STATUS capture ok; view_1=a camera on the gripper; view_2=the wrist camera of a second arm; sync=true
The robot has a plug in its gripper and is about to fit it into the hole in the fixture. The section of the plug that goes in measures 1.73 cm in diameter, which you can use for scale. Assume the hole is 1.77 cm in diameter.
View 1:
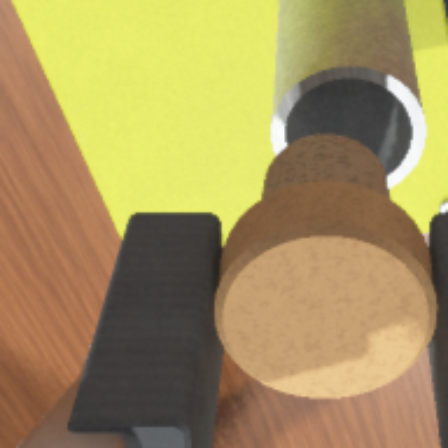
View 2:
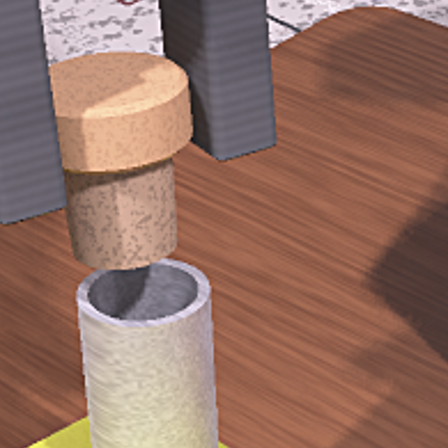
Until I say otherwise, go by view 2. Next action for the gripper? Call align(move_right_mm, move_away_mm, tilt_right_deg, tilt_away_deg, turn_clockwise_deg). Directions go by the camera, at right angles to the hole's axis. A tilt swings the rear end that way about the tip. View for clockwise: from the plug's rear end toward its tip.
align(2.3, 3.0, 2, -3, 0)
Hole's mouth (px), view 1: (349, 135)
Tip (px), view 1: (326, 189)
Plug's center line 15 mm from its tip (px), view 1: (326, 254)
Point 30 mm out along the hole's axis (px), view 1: (356, 273)
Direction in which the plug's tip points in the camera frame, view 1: [-0.05, -0.58, 0.82]
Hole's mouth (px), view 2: (143, 291)
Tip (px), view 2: (125, 245)
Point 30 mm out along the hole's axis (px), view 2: (130, 122)
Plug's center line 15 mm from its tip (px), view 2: (114, 157)
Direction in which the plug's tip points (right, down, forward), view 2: [0.05, 0.87, 0.49]
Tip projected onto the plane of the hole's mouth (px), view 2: (129, 302)
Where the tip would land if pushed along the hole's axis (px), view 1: (325, 146)
